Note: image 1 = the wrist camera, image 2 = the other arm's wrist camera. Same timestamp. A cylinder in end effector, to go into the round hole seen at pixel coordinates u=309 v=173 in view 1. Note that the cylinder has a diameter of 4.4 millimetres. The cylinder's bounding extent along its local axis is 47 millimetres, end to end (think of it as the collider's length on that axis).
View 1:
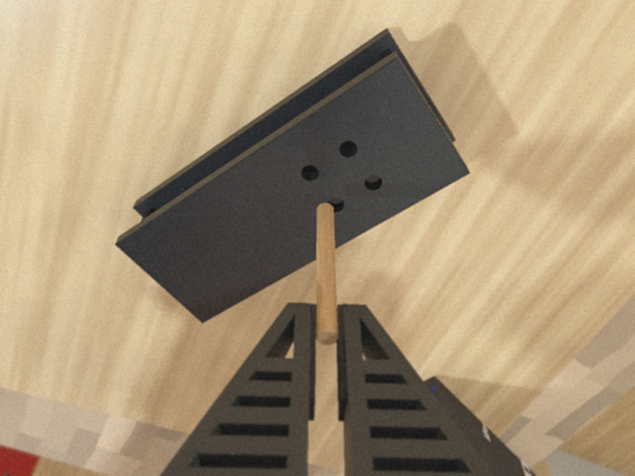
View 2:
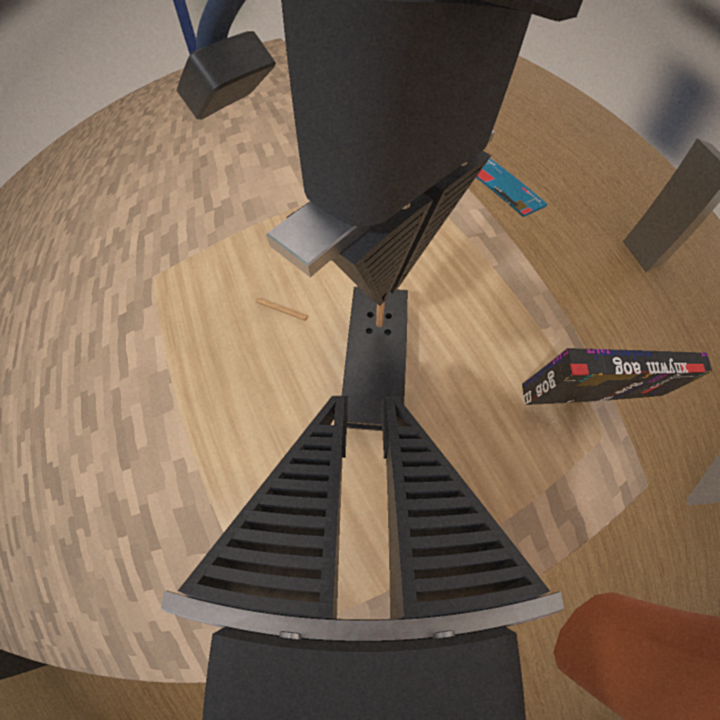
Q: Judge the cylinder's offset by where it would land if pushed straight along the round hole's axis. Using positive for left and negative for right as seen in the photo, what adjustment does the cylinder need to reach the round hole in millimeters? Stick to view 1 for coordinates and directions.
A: +4.1 mm

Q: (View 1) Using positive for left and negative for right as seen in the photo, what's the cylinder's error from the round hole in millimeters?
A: -4.1 mm

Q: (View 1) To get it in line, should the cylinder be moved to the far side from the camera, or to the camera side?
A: To the camera side, 5.3 mm.

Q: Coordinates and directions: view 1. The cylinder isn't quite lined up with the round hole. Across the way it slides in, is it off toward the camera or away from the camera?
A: away

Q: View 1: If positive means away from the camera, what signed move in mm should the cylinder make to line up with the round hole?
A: -5.3 mm
